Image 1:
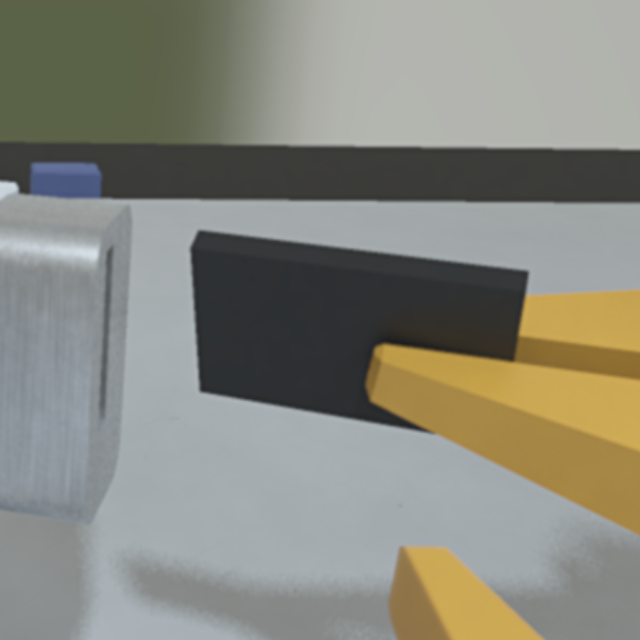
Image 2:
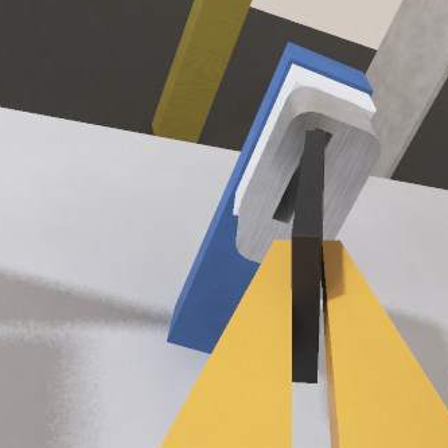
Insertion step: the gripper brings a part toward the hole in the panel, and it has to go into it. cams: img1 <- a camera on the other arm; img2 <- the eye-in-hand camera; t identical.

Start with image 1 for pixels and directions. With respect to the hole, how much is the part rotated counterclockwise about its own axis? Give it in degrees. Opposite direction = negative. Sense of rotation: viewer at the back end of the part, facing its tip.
23

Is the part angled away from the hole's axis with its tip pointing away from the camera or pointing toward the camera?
away

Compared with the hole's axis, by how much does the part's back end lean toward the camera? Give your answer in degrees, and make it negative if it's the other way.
7

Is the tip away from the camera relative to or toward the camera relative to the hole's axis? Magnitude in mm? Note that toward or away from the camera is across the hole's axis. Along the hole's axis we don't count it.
toward, 2.3 mm

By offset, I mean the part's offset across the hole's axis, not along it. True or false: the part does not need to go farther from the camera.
False
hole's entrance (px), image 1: (105, 339)
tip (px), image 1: (198, 314)
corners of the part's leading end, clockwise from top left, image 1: (197, 229), (206, 373), (198, 392), (189, 247)
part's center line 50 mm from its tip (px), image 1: (452, 353)
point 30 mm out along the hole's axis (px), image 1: (247, 356)
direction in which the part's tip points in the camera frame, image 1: [-0.91, -0.15, 0.38]
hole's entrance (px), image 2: (301, 177)
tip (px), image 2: (314, 187)
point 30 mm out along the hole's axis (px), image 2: (306, 224)
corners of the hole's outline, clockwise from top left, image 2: (315, 127), (333, 134), (288, 224), (271, 218)
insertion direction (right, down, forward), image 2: [-0.04, -0.41, 0.91]
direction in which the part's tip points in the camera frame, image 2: [0.07, -0.36, 0.93]
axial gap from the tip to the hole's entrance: 19.3 mm
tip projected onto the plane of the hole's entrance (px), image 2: (310, 160)
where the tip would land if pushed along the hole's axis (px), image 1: (107, 303)

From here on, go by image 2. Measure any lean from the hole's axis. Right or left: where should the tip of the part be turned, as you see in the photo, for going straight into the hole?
left

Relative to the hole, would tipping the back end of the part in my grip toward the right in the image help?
Yes
